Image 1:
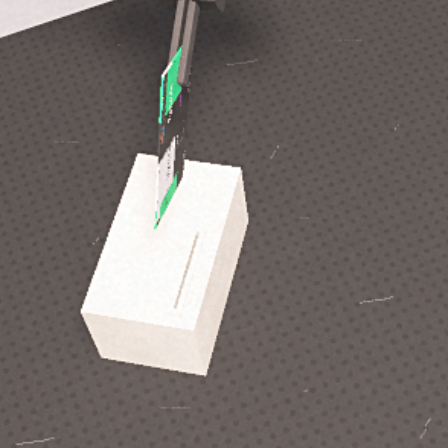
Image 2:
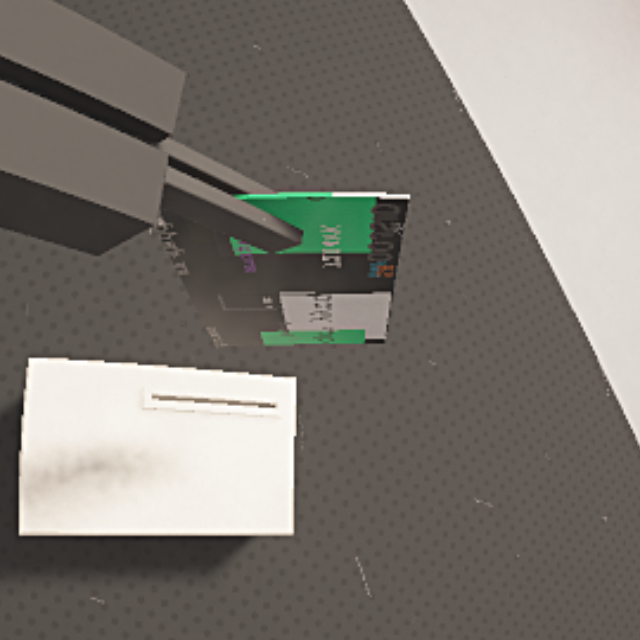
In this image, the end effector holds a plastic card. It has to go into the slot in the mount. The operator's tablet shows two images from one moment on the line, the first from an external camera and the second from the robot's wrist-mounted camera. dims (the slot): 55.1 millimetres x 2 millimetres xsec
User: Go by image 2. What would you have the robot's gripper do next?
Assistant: Tilt the plastic card's back end 24° right and 4° down in the image, pivoting on its tip. Move the plastic card 8.8 mm left and 4.4 mm down in the image. Then slide it straight in.
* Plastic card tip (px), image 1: [169, 202]
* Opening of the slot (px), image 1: [186, 268]
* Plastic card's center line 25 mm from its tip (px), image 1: [171, 161]
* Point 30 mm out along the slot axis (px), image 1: [179, 241]
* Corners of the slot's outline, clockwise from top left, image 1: [196, 230], [199, 231], [176, 308], [172, 307]
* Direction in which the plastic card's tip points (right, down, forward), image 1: [-0.11, 0.83, 0.55]
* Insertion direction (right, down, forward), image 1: [0.05, 0.56, 0.83]
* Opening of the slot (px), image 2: [215, 401]
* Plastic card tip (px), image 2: [300, 343]
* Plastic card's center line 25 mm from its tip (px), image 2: [294, 312]
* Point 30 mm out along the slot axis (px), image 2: [231, 387]
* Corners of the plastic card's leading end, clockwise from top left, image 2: [220, 344], [381, 340], [381, 343], [220, 347]
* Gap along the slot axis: 83.9 mm
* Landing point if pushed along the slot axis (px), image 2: [236, 392]
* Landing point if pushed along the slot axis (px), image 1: [189, 282]
